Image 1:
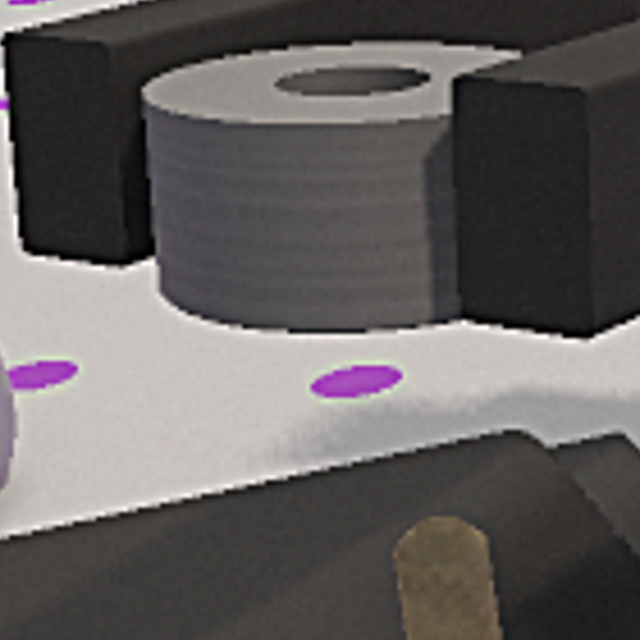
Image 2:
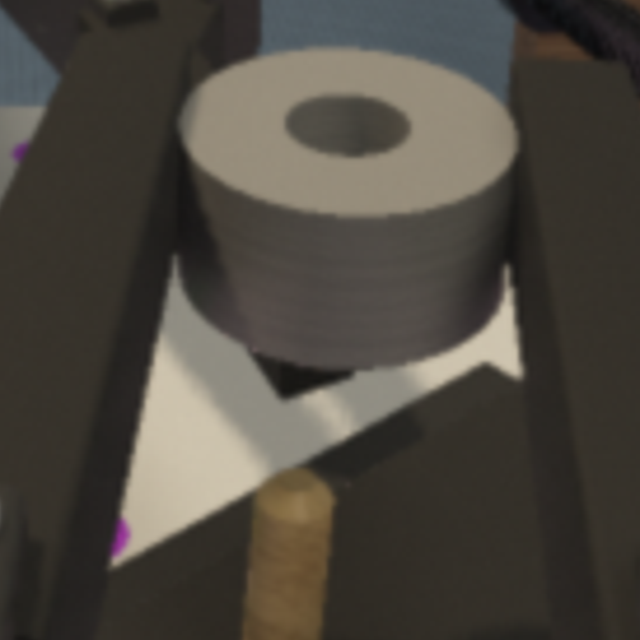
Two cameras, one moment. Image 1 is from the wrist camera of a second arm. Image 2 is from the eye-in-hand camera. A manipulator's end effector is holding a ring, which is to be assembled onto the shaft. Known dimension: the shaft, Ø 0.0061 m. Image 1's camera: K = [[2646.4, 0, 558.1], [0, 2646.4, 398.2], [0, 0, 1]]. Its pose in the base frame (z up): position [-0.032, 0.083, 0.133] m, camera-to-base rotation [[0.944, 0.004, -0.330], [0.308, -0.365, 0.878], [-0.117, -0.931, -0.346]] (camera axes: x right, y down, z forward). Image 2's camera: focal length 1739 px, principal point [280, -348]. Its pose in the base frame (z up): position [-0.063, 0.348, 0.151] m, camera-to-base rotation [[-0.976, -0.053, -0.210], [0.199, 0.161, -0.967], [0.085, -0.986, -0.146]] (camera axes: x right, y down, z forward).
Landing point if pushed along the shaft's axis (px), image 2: [321, 472]
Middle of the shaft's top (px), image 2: [296, 479]
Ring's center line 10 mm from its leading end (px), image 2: [346, 152]
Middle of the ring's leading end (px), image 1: [363, 277]
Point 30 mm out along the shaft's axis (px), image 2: [330, 117]
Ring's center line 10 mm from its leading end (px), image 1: [354, 119]
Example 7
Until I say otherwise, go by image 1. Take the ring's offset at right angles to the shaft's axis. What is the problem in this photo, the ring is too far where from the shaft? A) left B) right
A
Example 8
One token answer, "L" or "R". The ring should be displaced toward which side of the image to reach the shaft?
R
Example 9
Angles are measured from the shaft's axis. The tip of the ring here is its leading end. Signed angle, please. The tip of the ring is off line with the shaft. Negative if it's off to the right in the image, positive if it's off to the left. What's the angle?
5°
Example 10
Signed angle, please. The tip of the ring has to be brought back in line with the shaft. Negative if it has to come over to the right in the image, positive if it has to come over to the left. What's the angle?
-5°
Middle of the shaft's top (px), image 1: [437, 525]
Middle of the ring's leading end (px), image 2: [341, 269]
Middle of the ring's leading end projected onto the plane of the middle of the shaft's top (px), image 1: [401, 529]
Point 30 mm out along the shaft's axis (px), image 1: [371, 72]
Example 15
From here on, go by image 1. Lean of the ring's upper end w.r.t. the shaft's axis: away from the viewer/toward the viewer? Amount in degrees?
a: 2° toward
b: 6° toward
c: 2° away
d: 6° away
c
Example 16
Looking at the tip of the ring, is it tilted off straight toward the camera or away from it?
Toward
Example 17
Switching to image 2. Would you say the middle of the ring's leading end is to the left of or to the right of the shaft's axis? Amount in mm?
Right, 2 mm
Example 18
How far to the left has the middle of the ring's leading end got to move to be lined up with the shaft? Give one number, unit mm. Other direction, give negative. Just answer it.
2
